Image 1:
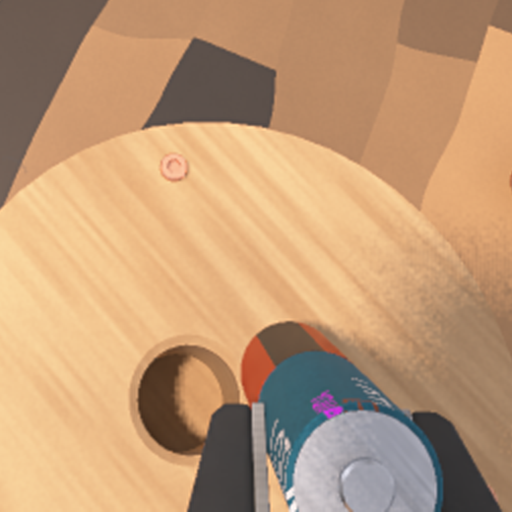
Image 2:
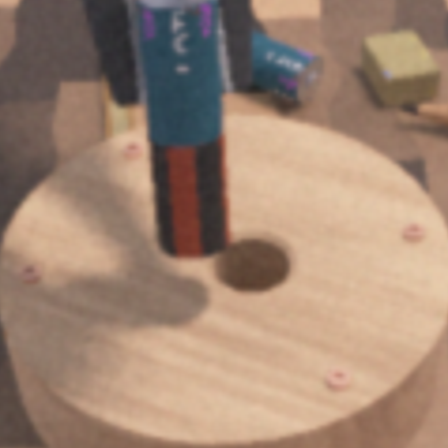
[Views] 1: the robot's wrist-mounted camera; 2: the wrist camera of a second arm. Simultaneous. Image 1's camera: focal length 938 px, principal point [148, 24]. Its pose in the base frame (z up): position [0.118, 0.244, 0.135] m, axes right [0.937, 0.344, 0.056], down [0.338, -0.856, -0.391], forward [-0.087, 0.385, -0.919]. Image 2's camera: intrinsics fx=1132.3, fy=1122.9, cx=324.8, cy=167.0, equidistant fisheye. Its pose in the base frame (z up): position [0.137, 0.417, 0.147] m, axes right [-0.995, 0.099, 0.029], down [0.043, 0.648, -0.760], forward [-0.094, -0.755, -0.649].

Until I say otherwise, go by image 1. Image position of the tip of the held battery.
[290, 372]

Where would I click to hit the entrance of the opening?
[189, 398]

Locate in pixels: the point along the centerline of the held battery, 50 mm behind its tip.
[364, 485]

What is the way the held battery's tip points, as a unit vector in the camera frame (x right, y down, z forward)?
[0.01, 0.16, 0.99]

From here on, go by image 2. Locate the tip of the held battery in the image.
[194, 242]

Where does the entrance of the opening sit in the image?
[251, 260]

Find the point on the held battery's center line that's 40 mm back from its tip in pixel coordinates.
[180, 49]

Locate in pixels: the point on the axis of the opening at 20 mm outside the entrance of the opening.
[249, 188]

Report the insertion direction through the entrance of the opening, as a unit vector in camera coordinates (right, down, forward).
[-0.03, 0.76, 0.65]

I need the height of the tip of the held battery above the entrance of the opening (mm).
13.2 mm

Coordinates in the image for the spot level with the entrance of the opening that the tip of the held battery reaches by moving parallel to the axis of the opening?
[197, 289]

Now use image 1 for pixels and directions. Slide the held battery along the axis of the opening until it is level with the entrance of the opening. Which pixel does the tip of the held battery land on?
[273, 376]

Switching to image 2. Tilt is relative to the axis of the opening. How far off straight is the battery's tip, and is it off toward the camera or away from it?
14°, toward the camera

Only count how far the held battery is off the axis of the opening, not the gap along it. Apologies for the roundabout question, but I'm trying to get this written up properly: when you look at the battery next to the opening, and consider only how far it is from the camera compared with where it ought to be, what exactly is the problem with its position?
It's too close to the camera

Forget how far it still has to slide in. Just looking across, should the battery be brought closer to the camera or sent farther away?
farther away

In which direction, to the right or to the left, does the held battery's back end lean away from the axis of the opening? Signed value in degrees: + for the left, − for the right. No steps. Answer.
+1

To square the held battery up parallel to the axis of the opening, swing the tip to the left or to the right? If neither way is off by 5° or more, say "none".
none

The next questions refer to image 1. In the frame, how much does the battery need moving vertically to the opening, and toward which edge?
3.2 mm, toward the bottom edge

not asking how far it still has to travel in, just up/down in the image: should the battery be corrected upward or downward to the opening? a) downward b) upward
a
